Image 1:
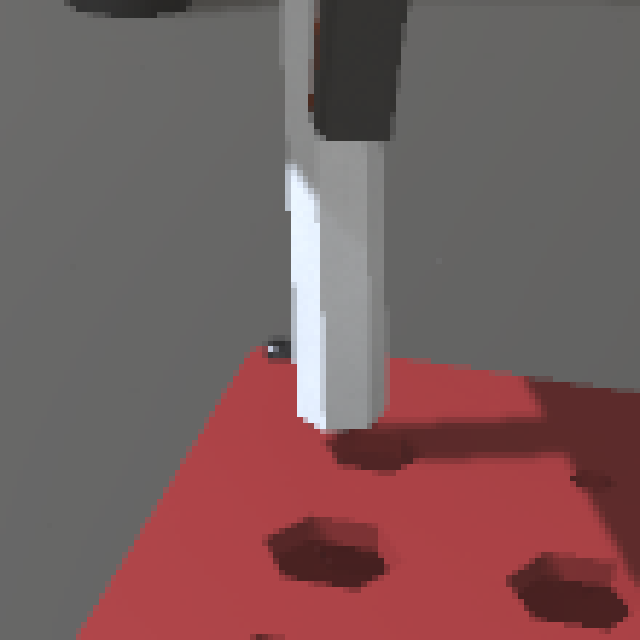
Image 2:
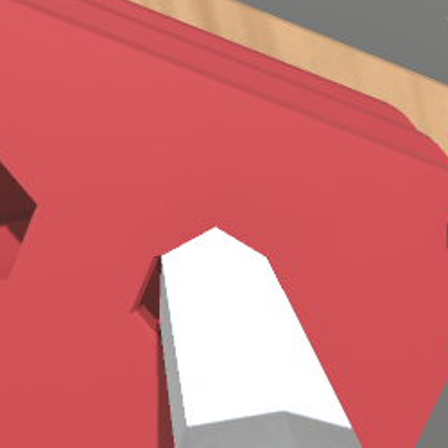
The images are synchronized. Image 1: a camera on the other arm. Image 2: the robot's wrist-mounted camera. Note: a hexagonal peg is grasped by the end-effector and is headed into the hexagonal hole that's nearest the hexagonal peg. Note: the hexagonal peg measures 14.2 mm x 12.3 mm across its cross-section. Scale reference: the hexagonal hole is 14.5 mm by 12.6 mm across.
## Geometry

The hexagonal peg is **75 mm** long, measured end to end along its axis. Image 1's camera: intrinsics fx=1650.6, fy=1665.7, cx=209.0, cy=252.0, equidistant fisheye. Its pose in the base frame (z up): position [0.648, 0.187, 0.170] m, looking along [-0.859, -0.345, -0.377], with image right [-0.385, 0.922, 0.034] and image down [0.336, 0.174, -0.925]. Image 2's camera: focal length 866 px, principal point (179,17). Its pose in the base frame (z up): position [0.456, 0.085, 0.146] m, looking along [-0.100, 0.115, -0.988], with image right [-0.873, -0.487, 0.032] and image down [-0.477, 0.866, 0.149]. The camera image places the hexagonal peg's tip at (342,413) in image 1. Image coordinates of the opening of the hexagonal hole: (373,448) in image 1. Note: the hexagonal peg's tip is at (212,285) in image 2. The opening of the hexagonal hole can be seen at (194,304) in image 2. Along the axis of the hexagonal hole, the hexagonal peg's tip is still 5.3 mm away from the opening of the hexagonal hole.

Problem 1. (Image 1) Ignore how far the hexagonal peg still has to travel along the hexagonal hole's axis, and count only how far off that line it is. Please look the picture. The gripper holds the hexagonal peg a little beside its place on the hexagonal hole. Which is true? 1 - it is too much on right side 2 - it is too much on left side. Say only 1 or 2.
2
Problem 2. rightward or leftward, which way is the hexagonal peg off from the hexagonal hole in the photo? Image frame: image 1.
leftward
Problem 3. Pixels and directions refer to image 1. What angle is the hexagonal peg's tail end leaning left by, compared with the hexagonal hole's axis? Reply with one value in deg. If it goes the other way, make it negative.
5
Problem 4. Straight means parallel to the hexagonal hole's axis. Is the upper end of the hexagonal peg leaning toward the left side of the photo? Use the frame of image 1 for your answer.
Yes
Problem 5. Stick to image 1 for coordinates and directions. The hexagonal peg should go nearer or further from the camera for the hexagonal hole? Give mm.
Nearer, 1 mm.
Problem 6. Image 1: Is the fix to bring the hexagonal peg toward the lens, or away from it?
Toward the lens, 1 mm.
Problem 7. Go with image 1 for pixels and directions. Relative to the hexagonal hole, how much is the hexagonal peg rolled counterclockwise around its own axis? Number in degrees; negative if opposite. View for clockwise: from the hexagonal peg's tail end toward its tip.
20
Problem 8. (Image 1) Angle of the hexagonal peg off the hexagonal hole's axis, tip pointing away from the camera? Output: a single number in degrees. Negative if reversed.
-1
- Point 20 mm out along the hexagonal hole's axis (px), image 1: (383,332)
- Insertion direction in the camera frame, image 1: [-0.03, 0.93, 0.38]
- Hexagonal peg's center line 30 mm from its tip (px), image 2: (252,421)
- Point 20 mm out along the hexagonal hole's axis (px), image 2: (203,399)
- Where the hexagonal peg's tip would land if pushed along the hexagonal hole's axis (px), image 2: (209,265)
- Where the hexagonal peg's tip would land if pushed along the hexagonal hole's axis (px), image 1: (339,443)
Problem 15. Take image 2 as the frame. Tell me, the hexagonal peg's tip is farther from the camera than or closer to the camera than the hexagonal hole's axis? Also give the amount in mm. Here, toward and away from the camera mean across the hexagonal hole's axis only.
Closer, 5 mm
